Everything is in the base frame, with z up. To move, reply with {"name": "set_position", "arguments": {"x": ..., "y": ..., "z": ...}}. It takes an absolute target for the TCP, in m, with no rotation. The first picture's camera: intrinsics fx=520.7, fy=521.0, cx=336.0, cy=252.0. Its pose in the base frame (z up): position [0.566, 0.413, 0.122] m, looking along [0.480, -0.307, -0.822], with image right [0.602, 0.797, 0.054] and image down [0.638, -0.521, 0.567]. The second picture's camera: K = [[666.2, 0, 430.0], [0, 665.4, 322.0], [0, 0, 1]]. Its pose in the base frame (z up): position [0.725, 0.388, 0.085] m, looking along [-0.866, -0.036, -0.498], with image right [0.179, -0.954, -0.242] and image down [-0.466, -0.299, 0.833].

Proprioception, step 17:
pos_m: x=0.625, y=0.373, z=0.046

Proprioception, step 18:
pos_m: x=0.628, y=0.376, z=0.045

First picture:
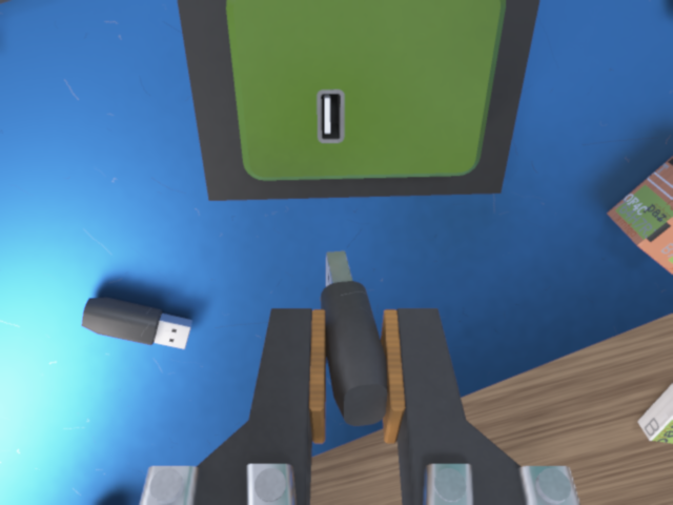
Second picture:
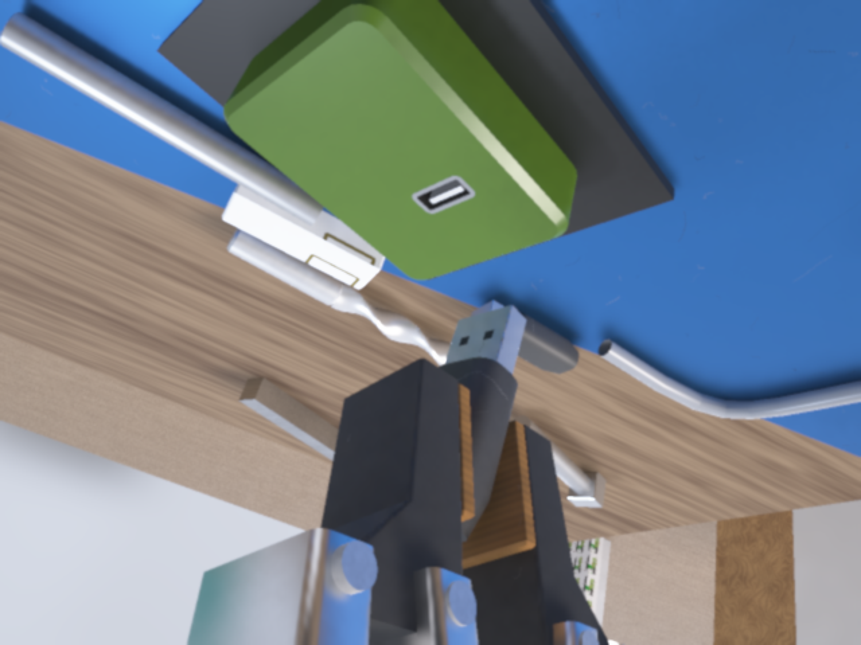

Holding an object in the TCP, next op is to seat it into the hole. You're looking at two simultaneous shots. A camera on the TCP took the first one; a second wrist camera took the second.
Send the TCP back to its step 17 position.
{"name": "set_position", "arguments": {"x": 0.625, "y": 0.373, "z": 0.046}}
